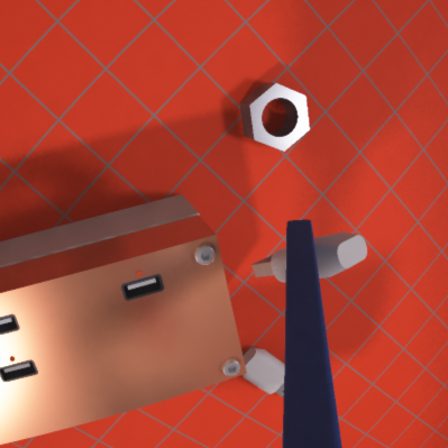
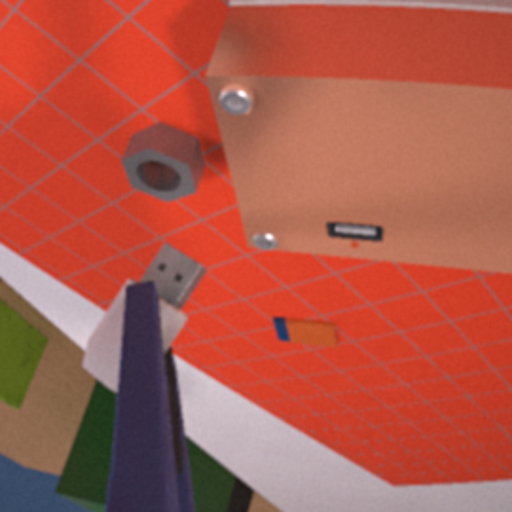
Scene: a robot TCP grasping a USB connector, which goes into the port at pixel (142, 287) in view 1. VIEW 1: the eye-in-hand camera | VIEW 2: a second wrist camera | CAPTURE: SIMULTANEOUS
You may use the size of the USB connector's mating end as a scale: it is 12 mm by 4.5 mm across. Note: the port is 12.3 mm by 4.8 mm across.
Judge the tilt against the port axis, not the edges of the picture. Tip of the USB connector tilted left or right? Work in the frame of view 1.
Left
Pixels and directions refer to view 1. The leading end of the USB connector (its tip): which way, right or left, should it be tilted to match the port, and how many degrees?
Right, 21°
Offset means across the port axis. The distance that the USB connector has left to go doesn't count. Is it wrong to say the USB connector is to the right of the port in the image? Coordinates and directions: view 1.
No
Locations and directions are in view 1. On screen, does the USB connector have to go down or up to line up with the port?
Down
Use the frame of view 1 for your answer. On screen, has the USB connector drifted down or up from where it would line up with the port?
Up
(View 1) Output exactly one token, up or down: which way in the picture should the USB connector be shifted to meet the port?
down
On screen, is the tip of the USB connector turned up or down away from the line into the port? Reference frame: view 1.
down
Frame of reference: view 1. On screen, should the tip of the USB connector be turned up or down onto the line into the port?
up
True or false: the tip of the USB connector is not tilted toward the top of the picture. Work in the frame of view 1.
True
